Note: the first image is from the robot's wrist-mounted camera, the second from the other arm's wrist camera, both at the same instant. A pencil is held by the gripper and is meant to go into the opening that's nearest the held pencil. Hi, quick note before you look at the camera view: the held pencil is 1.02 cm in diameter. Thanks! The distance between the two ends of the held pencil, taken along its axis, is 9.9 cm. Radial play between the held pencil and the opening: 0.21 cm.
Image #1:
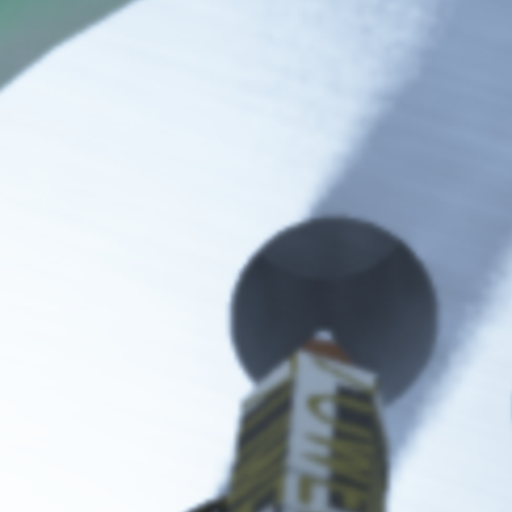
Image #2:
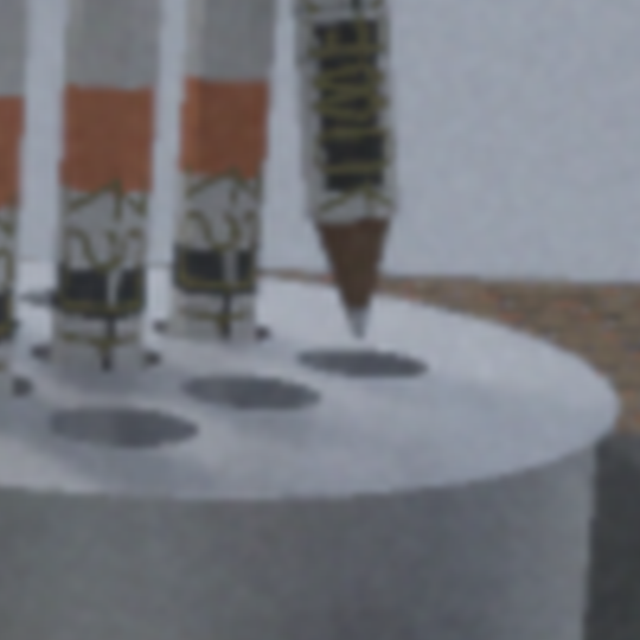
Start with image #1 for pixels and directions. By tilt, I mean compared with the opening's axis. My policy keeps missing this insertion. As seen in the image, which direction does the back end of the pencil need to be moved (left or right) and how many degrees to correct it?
Right, 3 degrees
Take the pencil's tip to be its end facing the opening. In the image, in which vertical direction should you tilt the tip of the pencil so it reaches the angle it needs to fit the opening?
Down
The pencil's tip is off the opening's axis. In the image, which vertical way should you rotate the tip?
Down
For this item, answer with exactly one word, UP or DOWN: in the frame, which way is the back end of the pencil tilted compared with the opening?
DOWN
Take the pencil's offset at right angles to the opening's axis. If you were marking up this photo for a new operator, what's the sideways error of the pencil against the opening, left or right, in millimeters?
Left, 0.8 mm
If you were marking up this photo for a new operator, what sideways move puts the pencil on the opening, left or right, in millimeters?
Right, 0.8 mm
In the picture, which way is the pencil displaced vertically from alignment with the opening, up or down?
Down
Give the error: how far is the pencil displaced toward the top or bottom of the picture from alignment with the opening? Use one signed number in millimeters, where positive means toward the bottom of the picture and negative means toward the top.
+0.8 mm
